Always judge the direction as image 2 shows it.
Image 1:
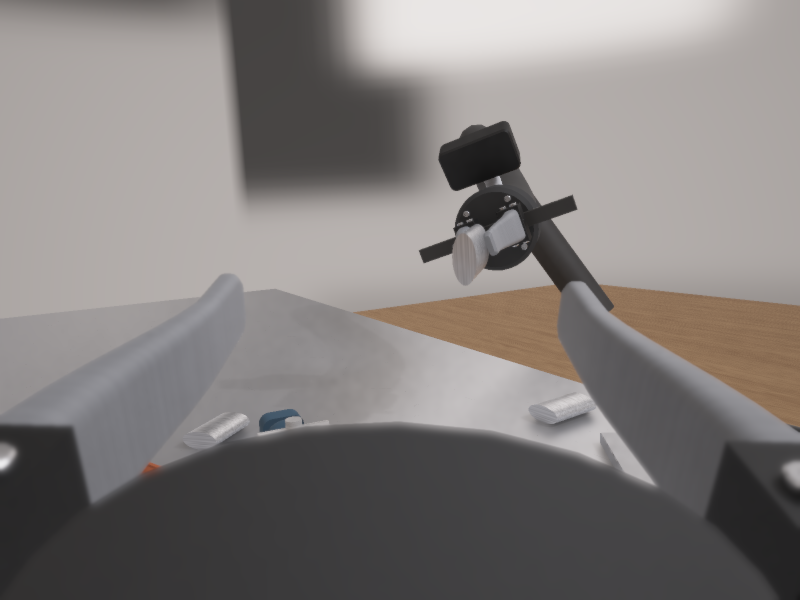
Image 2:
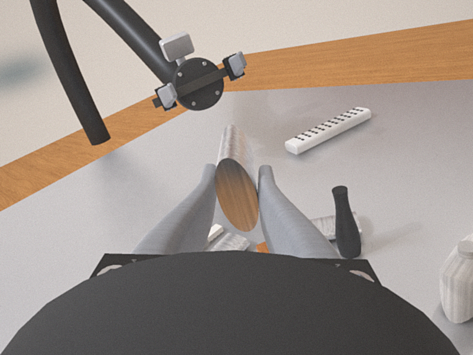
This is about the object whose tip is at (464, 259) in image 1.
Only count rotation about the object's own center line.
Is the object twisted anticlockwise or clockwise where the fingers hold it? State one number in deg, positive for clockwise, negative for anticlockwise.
-17
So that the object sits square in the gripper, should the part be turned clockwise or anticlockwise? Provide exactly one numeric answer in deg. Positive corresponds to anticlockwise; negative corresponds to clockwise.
-17
